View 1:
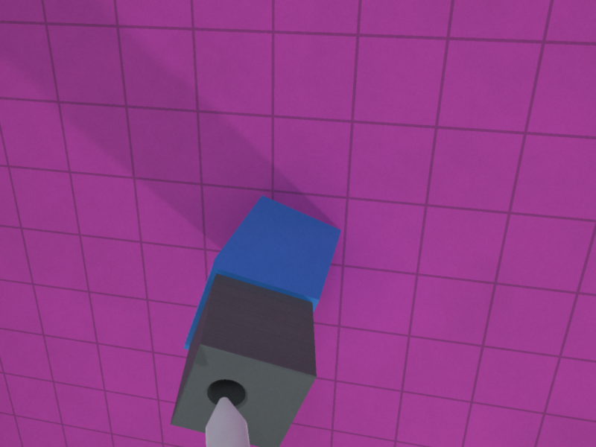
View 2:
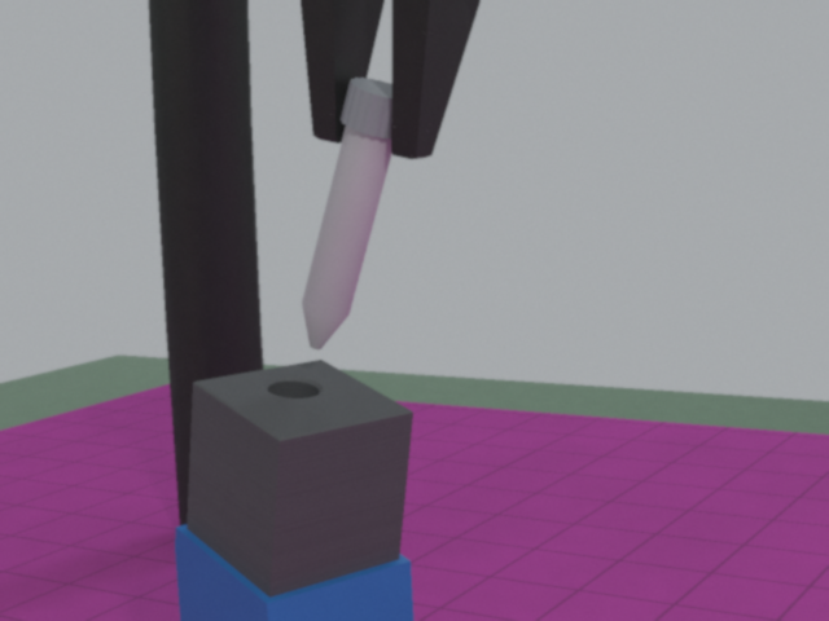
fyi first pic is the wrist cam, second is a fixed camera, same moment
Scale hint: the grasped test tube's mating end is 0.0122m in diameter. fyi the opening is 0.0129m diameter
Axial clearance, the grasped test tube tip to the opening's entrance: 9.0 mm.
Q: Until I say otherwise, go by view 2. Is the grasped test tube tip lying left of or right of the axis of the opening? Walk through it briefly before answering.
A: Tip at [315, 346], opening at [293, 387]
Gap along the axis ≈ 9.0 mm
Pushed straight in, it lands at [313, 380]
Its miss has a component of 18.8 px right
Scale that way ≈ 4.01 px/mm
Offset = 18.8 / 4.01 = 4.7 mm
So: right
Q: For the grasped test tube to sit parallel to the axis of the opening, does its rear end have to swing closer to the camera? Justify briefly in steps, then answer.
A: If it were straight, the grasped test tube would be seen about 70° from end-on
It's seen about 66° from end-on
Its rear end leans 70 - 66 = 4° closer to the camera, so its tip points farther from the camera
So: no
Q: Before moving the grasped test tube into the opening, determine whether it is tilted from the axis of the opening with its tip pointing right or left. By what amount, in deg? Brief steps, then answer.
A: Tip at [315, 346]
50 mm back along its center line: [363, 160]
If it were straight, that would be at [329, 150]
The difference has a component of 34.4 px right
At about 4.21 px/mm, that's 34.4 / 4.21 = 8.2 mm
Its rear end leans asin(8.2 / 50) = 9° that way, so its tip points left
So: 9° left
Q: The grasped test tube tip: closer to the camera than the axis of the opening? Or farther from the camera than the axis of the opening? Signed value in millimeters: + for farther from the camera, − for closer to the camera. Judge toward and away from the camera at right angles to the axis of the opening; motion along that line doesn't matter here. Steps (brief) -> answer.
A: View 2: tip at [315, 346], opening at [293, 387]
View 1: tip at [223, 400], opening at [225, 395]
Let g be the gap along the axis, d the offset away from view 2's camera, and s the offset to the right in view 2
s ≈ 4.7 mm
In view 2 it looks 10.4 mm out along the axis: 0.93 g + 0.37 d = 10.4
In view 1 it looks 1.6 mm out along the axis: 0.73 g - 0.5 d - 0.48 s = 1.6
Solving: g = 9.0 mm, d = 5.4 mm
So: 5.4
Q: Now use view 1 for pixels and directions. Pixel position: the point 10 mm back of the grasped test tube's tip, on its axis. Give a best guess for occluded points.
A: [226, 425]
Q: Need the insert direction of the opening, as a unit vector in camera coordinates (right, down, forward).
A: [0.00, -0.48, 0.88]
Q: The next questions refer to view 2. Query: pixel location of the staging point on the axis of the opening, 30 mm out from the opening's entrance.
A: [301, 271]
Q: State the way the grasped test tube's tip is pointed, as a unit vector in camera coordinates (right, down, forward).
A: [-0.25, 0.90, 0.36]
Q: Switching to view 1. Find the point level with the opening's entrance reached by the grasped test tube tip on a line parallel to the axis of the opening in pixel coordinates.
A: [227, 379]
